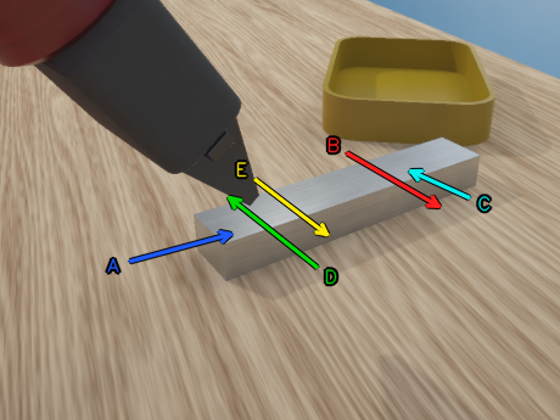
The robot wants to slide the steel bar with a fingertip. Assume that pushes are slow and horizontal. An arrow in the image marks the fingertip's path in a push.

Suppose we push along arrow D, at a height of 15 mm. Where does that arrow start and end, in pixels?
From (316, 266) to (229, 198)

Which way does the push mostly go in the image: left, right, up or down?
left

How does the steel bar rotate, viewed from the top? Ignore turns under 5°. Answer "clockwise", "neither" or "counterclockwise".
clockwise
